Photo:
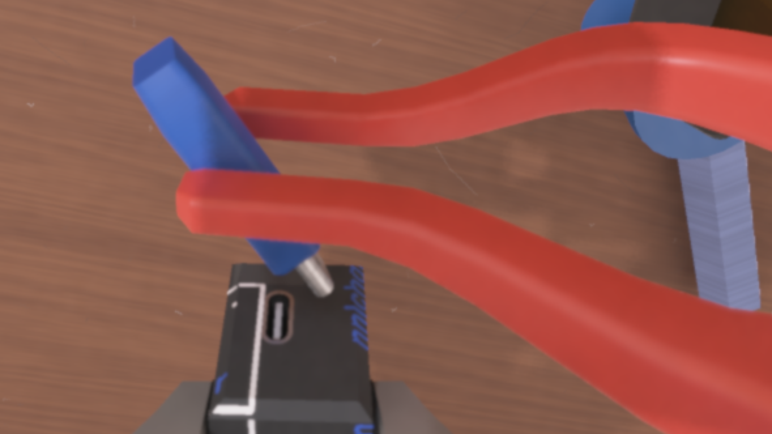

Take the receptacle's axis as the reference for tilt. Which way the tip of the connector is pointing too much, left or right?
It points too much to the right.

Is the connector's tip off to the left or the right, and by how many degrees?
The right, 32.2°

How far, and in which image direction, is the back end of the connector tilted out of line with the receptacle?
32.2° to the left

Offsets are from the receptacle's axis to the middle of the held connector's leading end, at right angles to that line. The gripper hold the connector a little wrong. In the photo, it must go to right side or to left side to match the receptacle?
Left side

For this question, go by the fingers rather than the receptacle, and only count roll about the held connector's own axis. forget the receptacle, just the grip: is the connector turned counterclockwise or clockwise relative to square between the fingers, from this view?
counterclockwise

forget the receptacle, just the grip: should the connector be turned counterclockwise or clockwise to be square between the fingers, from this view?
clockwise

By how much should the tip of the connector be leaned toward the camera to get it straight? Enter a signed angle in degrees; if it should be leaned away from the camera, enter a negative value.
-3.0°

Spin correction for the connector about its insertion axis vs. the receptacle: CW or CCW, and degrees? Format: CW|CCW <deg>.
CW 15.0

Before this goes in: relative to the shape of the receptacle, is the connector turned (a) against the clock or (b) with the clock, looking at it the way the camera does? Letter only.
a
